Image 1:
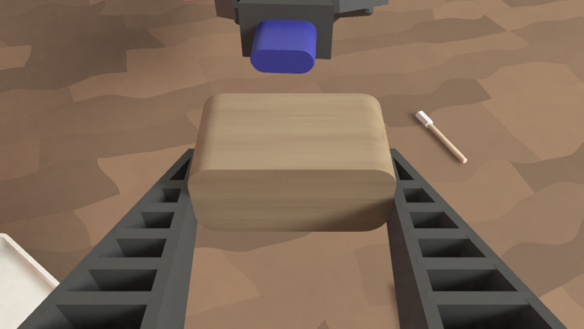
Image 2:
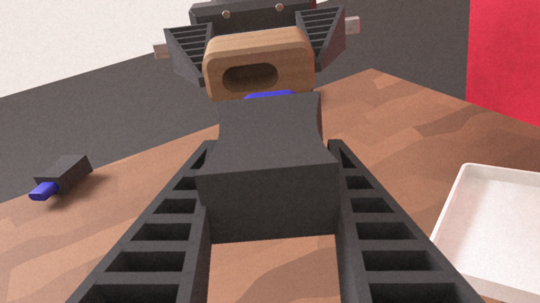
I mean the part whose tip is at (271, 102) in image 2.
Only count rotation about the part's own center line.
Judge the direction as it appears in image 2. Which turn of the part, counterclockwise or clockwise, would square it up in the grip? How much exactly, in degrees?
6° clockwise
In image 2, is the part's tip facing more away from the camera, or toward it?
Away
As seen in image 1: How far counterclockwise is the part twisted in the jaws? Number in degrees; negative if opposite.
-6
